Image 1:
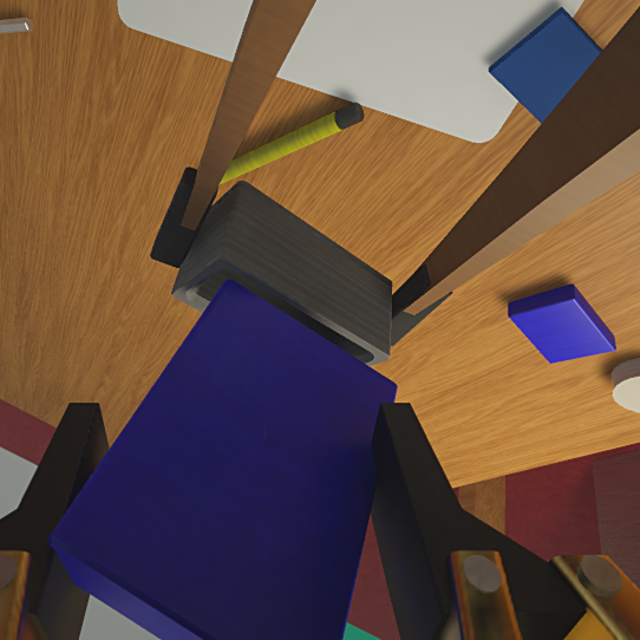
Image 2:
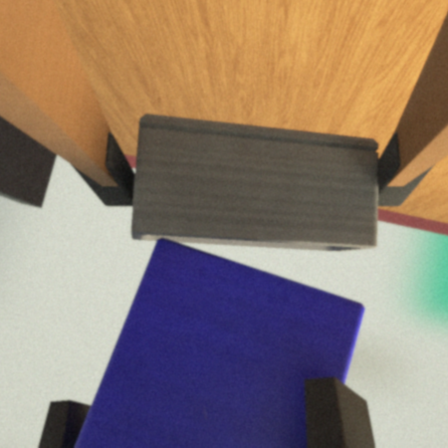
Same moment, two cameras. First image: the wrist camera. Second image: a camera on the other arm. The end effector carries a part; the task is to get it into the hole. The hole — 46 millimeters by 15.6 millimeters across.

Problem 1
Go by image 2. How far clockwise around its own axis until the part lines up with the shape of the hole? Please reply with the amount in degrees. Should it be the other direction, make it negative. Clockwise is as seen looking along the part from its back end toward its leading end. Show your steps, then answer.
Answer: Across its leading end, its midline runs from (166, 243) to (357, 306)
Matched to the hole, that would run from (165, 238) to (349, 308)
So it's rolled about 16° counterclockwise
=> 16

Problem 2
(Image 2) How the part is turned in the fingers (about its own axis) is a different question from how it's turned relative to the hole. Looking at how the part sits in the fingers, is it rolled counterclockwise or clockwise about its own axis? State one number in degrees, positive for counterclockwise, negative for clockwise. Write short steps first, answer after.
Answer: Across its leading end, its midline runs from (166, 243) to (357, 306)
Square in the fingers, that would run from (181, 254) to (356, 299)
So it's rolled about 24° clockwise
=> -24

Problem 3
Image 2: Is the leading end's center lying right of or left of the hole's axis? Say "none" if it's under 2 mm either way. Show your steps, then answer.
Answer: Leading end at (260, 274), hole at (250, 243)
Gap along the axis ≈ 7.0 mm
Pushed straight in, it lands at (261, 242)
Its miss has a component of 11.4 px right
Scale that way ≈ 4.44 px/mm
Offset = 11.4 / 4.44 = 2.6 mm
=> Right

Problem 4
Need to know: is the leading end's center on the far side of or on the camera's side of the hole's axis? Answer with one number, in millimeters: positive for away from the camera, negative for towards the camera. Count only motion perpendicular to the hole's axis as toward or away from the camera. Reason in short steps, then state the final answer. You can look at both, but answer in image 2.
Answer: Image 2: leading end at (260, 274), hole at (250, 243)
Image 1: leading end at (299, 346), hole at (282, 327)
Let g be the gap along the axis, d the offset away from image 2's camera, and s the offset to the right in image 2
s ≈ 2.6 mm
In image 2 it looks 6.6 mm out along the axis: 1.0 g + 0.06 d = 6.6
In image 1 it looks 3.6 mm out along the axis: 0.86 g + 0.47 d + 0.19 s = 3.6
Solving: g = 7.0 mm, d = -6.1 mm
=> -6.1

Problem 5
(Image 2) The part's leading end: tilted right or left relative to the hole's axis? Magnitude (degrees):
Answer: Right, 16°

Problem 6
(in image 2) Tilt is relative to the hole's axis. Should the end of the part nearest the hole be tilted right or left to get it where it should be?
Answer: left

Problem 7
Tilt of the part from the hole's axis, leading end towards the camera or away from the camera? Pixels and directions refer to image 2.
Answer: Away

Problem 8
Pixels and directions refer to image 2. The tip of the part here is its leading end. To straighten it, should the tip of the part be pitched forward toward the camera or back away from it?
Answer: The tip should be pitched forward toward the camera.
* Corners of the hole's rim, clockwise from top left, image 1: (189, 296), (224, 271), (370, 357), (328, 372)
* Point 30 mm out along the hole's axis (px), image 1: (261, 446)
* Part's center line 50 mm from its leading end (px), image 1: (207, 556)
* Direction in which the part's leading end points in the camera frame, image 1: [0.38, -0.59, 0.71]
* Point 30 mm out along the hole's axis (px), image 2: (243, 377)
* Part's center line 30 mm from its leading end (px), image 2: (213, 414)
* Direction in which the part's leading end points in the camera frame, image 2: [0.32, -0.91, 0.26]
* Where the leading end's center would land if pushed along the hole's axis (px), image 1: (303, 321)
